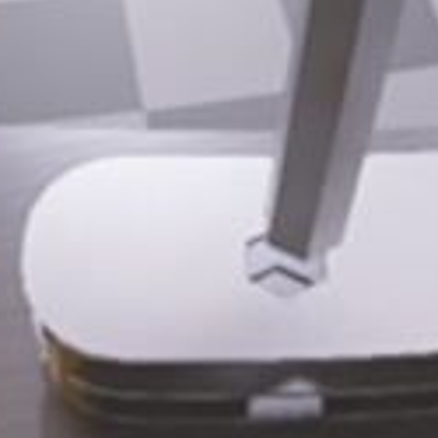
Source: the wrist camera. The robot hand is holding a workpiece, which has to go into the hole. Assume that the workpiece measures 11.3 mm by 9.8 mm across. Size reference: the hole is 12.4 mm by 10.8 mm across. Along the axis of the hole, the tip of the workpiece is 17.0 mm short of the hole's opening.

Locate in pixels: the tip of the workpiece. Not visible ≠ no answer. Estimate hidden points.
(302, 227)
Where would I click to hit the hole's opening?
(286, 259)
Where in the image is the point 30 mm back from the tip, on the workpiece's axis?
(336, 68)
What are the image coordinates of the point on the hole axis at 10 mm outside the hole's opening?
(292, 226)
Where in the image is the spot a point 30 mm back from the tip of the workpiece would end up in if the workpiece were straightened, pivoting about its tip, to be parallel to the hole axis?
(327, 94)
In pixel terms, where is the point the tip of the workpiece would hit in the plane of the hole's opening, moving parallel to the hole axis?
(290, 284)
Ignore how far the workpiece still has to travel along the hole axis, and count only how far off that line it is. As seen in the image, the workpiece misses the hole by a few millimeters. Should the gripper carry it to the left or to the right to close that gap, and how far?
To the left, 1 mm
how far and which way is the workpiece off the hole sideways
1 mm right
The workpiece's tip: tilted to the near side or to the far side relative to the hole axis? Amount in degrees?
Near side, 7°
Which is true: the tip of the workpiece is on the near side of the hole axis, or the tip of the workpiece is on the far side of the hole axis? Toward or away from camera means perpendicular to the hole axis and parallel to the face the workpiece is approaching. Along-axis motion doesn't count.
Near side
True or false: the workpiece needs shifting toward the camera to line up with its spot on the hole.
False
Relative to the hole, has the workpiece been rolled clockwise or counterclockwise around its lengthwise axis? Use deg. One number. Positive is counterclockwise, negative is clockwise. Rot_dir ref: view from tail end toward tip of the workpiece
0
